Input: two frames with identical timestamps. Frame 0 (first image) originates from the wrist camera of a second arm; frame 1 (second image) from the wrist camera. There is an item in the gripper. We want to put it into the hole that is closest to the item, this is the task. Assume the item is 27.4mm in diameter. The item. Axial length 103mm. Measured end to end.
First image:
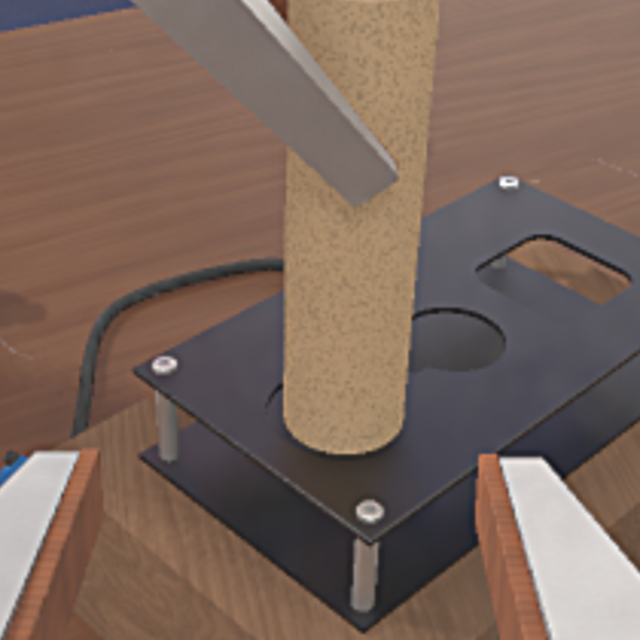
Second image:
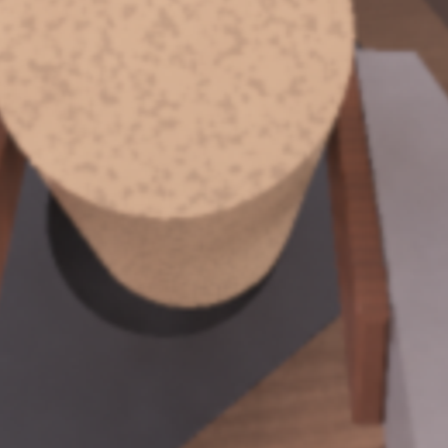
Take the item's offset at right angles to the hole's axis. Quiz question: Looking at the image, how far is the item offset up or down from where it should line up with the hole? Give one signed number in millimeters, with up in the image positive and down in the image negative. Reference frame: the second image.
+1.7 mm
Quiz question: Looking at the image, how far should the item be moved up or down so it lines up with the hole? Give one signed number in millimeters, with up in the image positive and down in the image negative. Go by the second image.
-1.7 mm
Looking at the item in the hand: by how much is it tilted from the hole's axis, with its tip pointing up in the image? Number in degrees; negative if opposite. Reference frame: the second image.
0
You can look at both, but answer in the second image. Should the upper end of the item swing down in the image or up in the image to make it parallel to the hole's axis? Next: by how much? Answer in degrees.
0°
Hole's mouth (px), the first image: (334, 410)
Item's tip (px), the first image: (343, 414)
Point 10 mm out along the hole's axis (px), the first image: (336, 376)
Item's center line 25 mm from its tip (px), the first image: (347, 325)
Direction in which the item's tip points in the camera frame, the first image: [-0.03, 0.77, 0.63]
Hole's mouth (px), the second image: (166, 214)
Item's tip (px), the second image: (189, 200)
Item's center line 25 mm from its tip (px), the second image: (186, 174)
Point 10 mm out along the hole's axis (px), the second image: (164, 205)
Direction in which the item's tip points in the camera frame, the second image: [-0.01, 0.25, 0.97]
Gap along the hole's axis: 1.3 mm
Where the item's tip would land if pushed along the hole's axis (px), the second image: (189, 201)
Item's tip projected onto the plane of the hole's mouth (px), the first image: (343, 418)
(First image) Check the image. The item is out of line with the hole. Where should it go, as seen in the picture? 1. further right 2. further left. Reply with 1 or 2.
2
